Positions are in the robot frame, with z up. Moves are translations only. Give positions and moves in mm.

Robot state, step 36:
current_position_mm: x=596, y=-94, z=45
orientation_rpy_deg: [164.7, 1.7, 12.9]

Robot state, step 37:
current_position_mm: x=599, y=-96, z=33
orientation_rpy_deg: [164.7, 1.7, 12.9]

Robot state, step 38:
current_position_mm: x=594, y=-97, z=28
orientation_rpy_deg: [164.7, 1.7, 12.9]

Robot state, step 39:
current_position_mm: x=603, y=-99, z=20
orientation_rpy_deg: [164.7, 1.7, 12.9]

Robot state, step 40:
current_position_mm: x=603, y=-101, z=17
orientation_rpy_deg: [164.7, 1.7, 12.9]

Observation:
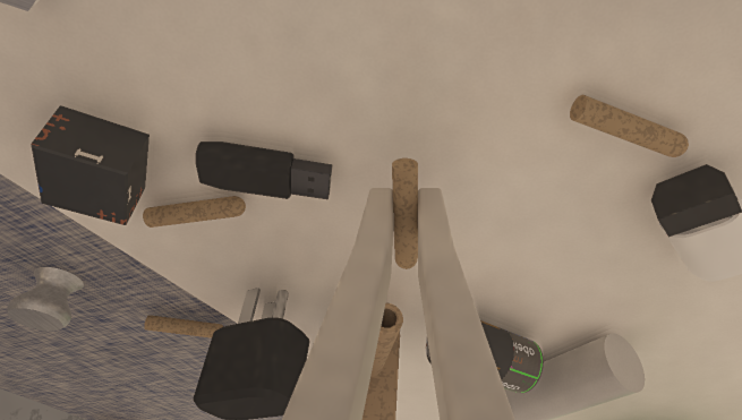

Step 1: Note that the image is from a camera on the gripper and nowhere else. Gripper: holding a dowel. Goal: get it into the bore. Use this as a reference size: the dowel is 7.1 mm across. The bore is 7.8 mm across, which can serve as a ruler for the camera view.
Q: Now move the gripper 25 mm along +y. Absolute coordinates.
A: x=603, y=-76, z=17
